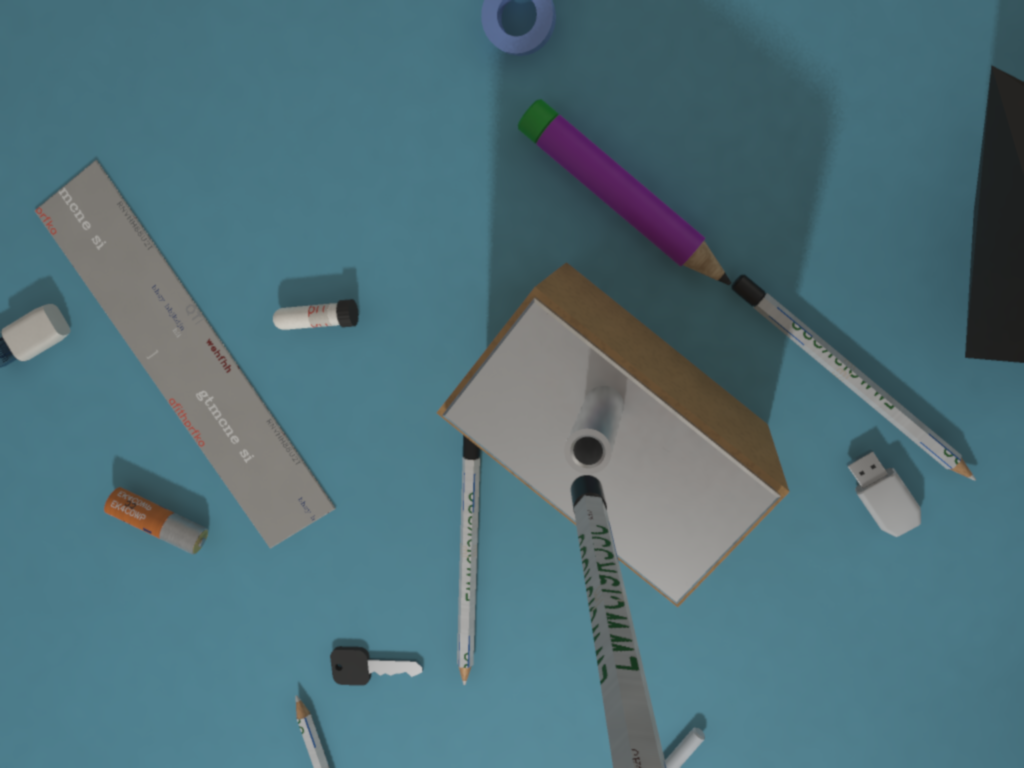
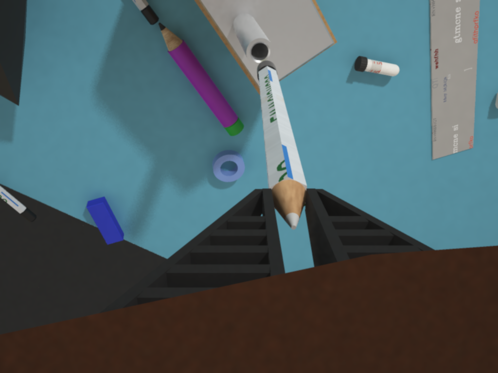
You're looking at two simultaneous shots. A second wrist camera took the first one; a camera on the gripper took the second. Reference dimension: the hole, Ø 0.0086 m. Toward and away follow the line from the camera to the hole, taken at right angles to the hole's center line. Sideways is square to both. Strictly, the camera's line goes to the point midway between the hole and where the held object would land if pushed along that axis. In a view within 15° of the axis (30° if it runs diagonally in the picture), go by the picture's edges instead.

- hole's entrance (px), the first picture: (587, 451)
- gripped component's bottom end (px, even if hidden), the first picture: (586, 488)
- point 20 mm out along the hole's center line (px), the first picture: (580, 473)
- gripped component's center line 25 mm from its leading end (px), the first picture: (594, 532)
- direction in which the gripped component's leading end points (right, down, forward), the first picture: [0.00, -0.30, 0.96]
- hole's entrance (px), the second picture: (260, 52)
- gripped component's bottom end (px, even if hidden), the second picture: (266, 69)
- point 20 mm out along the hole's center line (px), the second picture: (267, 65)
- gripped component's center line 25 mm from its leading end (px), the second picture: (268, 83)
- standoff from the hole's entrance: 29.8 mm
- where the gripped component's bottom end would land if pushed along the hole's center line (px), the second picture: (255, 49)
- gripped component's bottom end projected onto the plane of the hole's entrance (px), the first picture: (597, 453)

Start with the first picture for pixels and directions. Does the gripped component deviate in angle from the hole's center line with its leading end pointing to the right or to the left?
left

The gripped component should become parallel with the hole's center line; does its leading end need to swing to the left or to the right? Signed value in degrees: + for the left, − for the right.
-11

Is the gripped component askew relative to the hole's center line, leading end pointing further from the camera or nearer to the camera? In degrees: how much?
1 degree nearer

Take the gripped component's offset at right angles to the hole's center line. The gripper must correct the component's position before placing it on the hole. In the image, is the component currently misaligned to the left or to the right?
To the right
